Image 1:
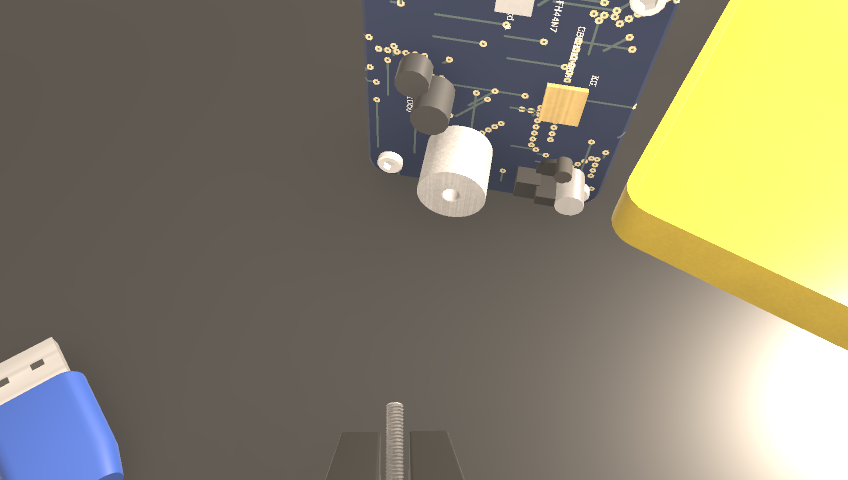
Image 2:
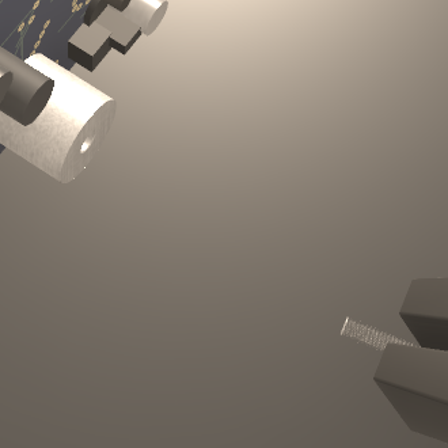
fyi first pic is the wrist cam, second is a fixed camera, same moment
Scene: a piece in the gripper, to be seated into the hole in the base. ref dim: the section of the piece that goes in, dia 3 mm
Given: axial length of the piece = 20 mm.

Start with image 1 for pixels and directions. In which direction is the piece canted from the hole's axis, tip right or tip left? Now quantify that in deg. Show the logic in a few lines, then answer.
Tip at [394, 405]
10 mm back along its center line: [394, 464]
If it were straight, that would be at [382, 463]
The difference has a component of 12.2 px right
At about 6.17 px/mm, that's 12.2 / 6.17 = 2.0 mm
Its rear end leans asin(2.0 / 10) = 12° that way, so its tip points left
=> left, 12°
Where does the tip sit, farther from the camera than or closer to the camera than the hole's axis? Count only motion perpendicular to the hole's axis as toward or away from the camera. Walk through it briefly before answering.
Image 1: tip at [394, 405], hole at [450, 195]
Image 2: tip at [343, 325], hole at [88, 141]
Let g be the gap along the axis, d the offset away from image 1's camera, and s the offset to the right in image 1
s ≈ -2.5 mm
In image 1 it looks 36.9 mm out along the axis: 0.78 g + 0.63 d + 0.01 s = 36.9
In image 2 it looks 45.2 mm out along the axis: 0.97 g + 0.23 d + 0.12 s = 45.2
Solving: g = 46.7 mm, d = 0.8 mm
=> farther
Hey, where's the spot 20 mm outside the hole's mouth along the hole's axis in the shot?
[435, 274]
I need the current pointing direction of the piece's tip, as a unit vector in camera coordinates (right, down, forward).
[-0.03, -0.82, 0.57]
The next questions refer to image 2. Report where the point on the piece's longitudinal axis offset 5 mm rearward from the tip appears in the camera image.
[375, 338]
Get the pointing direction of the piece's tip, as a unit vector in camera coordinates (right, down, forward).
[-0.92, -0.38, 0.10]
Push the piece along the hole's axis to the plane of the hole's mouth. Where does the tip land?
[78, 155]
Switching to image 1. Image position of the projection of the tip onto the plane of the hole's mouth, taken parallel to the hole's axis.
[438, 195]
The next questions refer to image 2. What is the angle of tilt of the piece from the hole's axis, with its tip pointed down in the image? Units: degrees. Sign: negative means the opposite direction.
10
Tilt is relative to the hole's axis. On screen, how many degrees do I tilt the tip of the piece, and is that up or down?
10°, up
